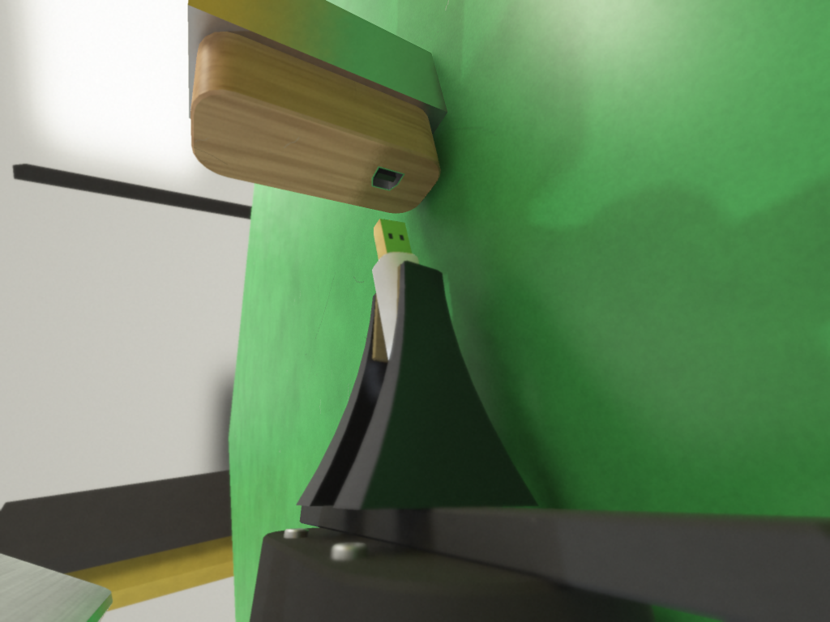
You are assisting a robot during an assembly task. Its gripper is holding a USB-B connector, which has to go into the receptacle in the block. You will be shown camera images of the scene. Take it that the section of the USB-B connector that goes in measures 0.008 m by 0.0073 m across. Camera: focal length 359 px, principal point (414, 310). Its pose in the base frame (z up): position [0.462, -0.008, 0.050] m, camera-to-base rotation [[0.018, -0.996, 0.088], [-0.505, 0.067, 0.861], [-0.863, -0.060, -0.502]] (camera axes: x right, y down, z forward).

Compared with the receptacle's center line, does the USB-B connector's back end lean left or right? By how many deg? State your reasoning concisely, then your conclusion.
Tip at (387, 227)
10 mm back along its center line: (393, 257)
If it were straight, that would be at (391, 256)
The difference has a component of 1.6 px right
At about 3.57 px/mm, that's 1.6 / 3.57 = 0.4 mm
Its back end leans asin(0.4 / 10) = 2° that way, so its tip points left
Answer: 2 deg right

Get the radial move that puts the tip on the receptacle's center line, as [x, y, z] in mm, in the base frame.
[-0.3, 0.9, -2.9]

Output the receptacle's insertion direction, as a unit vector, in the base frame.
[0.94, 0.34, 0.00]

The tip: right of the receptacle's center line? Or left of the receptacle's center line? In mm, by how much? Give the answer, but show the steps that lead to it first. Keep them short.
Tip at (387, 227), receptacle at (386, 179)
Gap along the axis ≈ 19.8 mm
Pushed straight in, it lands at (378, 175)
Its miss has a component of 6.5 px left
Scale that way ≈ 3.18 px/mm
Offset = 6.5 / 3.18 = 2.0 mm
Answer: 2.0 mm left

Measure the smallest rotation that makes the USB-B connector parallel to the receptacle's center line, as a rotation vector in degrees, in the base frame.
[-1, 3, 0]

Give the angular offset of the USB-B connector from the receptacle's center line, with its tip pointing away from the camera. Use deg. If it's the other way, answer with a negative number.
-2

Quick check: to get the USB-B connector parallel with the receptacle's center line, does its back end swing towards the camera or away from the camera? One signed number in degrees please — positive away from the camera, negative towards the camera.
-2

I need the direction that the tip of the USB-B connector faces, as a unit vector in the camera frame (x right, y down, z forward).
[-0.20, -0.91, 0.35]

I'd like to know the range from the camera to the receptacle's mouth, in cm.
12.2 cm

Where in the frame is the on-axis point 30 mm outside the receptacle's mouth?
(399, 260)

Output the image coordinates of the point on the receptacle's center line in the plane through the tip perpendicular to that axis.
(394, 230)
